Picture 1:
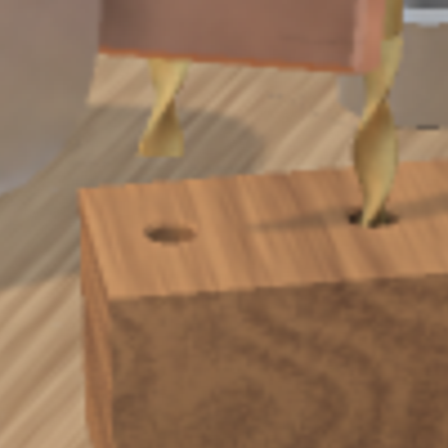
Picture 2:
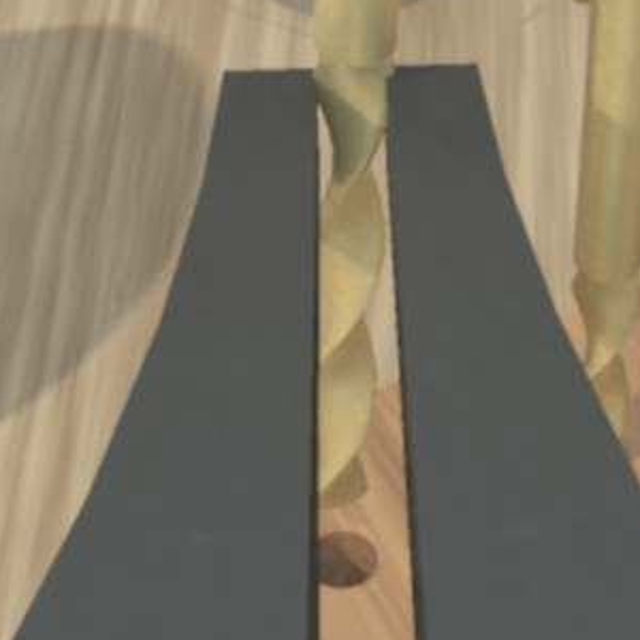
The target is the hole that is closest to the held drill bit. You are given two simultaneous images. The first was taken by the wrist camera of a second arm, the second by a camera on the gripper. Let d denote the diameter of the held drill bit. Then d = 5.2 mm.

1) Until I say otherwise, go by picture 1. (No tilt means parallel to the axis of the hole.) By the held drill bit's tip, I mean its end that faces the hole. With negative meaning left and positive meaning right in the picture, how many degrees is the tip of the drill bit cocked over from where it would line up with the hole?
-5°
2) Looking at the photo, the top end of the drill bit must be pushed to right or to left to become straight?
left
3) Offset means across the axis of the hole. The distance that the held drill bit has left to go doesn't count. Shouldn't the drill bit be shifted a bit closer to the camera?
No
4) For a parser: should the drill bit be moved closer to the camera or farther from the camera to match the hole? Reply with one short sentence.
It should be moved farther from the camera.
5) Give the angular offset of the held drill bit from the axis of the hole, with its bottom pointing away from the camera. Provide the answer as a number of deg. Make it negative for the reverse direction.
-4
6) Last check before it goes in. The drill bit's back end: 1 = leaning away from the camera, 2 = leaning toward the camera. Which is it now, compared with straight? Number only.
1
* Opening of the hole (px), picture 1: [172, 231]
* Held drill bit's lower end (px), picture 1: [161, 153]
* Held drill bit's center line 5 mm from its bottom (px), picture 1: [164, 110]
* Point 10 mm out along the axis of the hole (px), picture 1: [171, 149]
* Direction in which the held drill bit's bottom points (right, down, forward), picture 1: [0.01, 0.90, 0.43]
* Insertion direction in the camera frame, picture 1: [0.10, 0.88, 0.47]
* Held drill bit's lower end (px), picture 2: [335, 495]
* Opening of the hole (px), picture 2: [342, 554]
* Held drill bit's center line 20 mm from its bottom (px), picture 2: [344, 287]
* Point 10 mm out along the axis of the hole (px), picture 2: [339, 471]
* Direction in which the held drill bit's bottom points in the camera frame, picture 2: [-0.02, 0.80, 0.60]
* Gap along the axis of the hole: 10.5 mm
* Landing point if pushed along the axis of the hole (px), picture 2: [339, 583]
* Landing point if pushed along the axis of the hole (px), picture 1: [162, 240]
